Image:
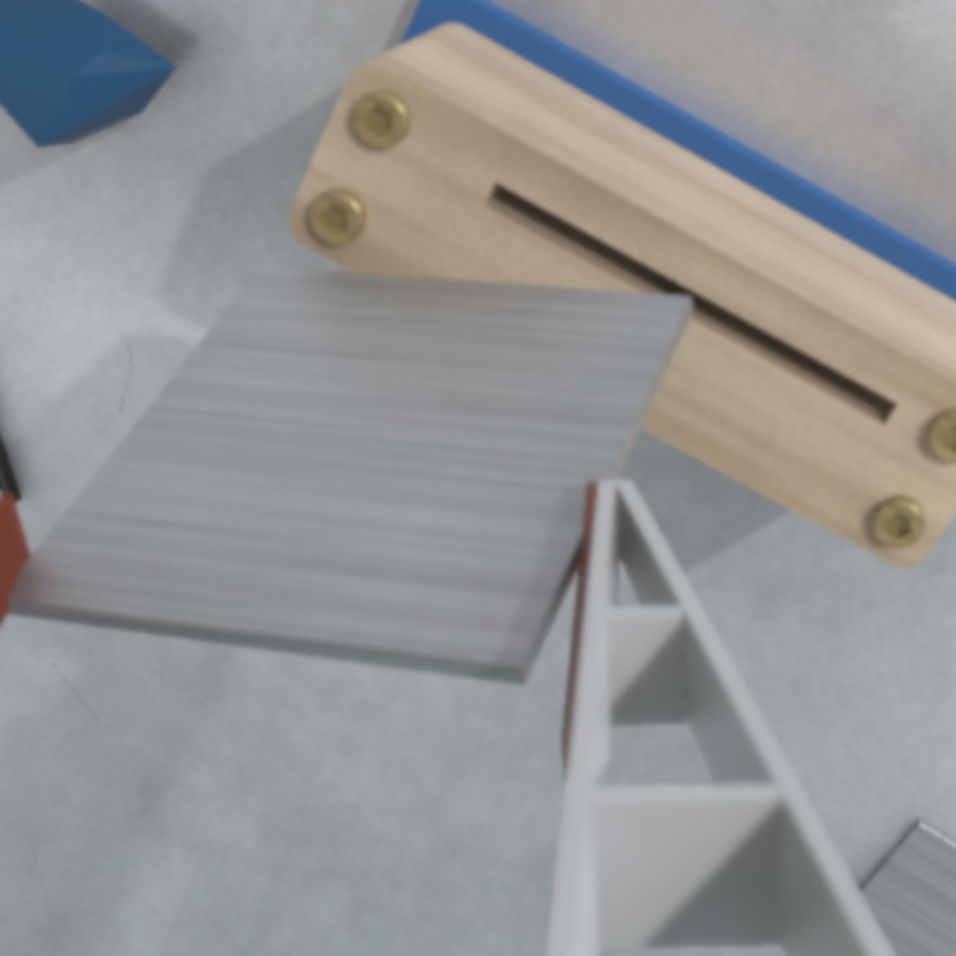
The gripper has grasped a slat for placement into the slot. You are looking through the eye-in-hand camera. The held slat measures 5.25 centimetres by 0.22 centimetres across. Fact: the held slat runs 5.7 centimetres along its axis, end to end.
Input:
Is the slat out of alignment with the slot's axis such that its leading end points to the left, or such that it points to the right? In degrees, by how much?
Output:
9° right
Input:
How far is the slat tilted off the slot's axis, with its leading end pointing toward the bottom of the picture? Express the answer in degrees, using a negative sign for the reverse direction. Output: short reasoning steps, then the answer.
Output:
Leading end at (470, 287)
50 mm back along its center line: (282, 588)
If it were straight, that would be at (342, 434)
The difference has a component of 174.1 px toward the bottom of the picture
At about 10.33 px/mm, that's 174.1 / 10.33 = 16.9 mm
Its rear end leans asin(16.9 / 50) = 20° that way, so its leading end points toward the top of the picture
Final answer: -20
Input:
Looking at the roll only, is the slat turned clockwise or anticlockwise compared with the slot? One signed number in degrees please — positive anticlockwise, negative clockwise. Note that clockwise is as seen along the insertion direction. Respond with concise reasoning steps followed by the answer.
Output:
Across its leading end, its midline runs from (264, 272) to (691, 303)
Matched to the slot, that would run from (262, 175) to (673, 395)
So it's rolled about 30° anticlockwise
Final answer: 30
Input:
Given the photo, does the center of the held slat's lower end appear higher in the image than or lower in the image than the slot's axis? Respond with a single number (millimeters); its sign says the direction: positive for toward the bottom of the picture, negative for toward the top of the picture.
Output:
-3.3
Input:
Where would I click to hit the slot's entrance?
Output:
(693, 305)
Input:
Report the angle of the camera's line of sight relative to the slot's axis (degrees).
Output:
16
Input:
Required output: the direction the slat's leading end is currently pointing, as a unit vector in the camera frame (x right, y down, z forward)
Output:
[0.26, -0.66, 0.70]
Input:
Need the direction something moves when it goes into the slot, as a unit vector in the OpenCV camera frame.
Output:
[0.11, -0.39, 0.92]
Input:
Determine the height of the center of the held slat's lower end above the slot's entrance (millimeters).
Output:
6.8
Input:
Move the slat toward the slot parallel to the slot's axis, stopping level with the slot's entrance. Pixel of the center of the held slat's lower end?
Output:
(483, 272)
